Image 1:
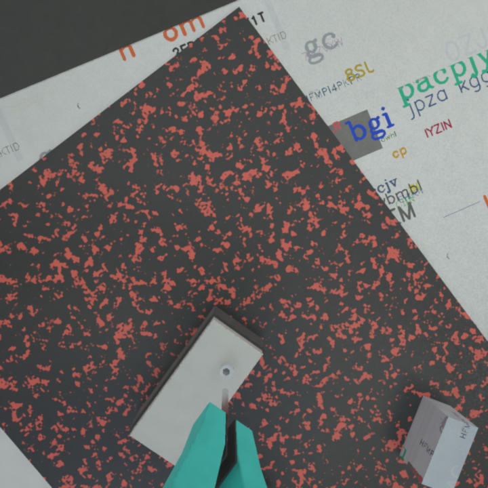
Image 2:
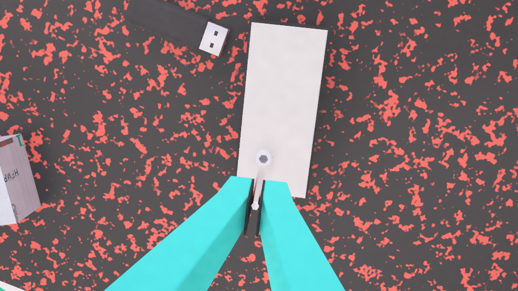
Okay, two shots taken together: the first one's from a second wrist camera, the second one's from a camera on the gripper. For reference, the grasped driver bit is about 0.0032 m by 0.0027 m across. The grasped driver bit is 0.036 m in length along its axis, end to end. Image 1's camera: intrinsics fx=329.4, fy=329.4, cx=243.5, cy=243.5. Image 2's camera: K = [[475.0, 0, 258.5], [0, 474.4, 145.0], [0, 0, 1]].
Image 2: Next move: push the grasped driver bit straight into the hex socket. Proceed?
Yes. It's lined up and straight, so slide it straight in.
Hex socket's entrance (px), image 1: [226, 371]
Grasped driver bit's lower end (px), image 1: [225, 391]
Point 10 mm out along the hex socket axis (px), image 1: [226, 380]
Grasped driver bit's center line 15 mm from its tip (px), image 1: [224, 408]
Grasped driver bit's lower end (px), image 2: [261, 173]
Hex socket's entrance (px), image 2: [263, 159]
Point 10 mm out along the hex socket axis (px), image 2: [262, 165]
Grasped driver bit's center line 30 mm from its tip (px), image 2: [256, 199]
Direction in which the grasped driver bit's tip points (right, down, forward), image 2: [0.06, -0.24, 0.97]
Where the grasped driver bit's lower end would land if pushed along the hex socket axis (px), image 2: [263, 159]
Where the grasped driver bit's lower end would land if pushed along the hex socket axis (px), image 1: [225, 371]
